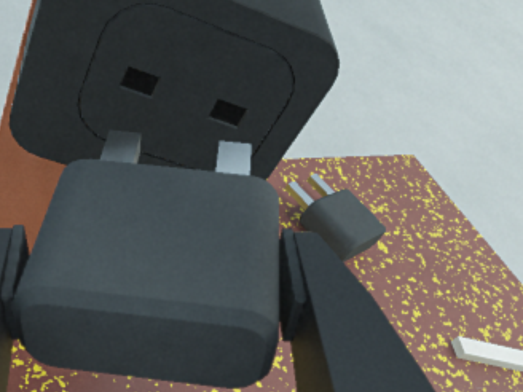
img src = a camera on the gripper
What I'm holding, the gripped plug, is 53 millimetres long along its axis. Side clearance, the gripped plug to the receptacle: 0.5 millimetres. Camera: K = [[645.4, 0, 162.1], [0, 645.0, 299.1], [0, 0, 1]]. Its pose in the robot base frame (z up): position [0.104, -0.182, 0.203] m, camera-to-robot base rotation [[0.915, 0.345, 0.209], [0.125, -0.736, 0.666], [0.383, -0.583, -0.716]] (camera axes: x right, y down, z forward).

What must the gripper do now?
Tilt the gripped plug's tail end 8° right and 4° to the far side, pivoting on its tip. Turn it 21° clockwise, as seen from its tail end. Shift the gripped plug 2 mm right and 5 mm to the far side. Then guide it straight in.

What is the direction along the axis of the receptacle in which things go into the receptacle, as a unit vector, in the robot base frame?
[-0.15, 0.99, 0.00]

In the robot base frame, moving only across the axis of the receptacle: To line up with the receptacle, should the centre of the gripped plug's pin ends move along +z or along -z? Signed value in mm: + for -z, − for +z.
3

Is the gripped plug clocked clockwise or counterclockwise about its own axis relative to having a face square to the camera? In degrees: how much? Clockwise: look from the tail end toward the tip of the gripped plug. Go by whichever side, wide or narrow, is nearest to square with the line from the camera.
6° counterclockwise

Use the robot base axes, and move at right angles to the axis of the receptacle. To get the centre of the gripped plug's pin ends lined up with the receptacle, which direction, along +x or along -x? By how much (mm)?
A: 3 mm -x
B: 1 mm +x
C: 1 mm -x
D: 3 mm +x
D

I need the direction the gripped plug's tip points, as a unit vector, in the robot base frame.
[0.00, 1.00, -0.01]
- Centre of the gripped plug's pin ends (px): (179, 144)
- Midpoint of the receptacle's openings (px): (184, 98)
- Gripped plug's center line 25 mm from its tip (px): (164, 225)
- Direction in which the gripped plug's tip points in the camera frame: [0.12, -0.73, 0.67]
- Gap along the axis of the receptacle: 22 mm
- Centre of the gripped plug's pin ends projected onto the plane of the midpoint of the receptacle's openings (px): (176, 81)
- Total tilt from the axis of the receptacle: 9°
